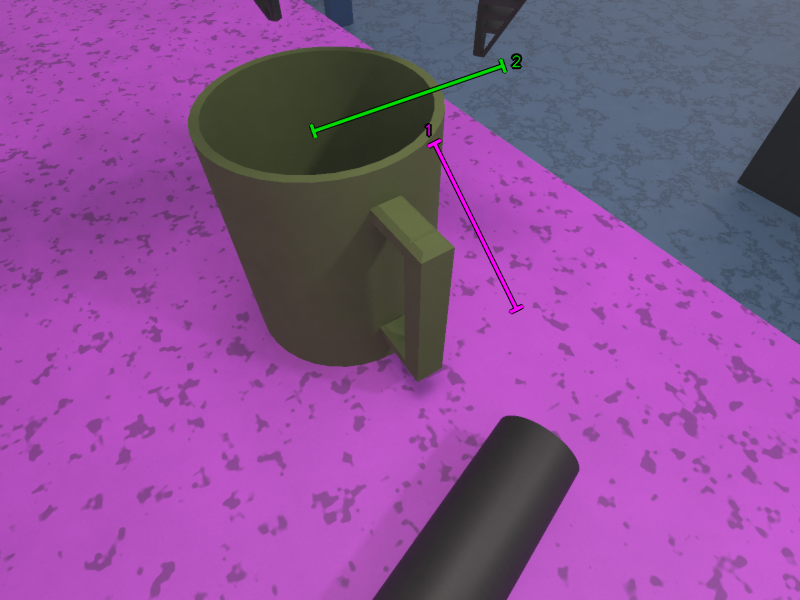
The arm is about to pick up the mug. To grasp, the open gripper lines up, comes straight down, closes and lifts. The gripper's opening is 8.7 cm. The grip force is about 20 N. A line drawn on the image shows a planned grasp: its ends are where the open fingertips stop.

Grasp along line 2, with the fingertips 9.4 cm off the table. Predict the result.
It's held firmly, and lifts cleanly.
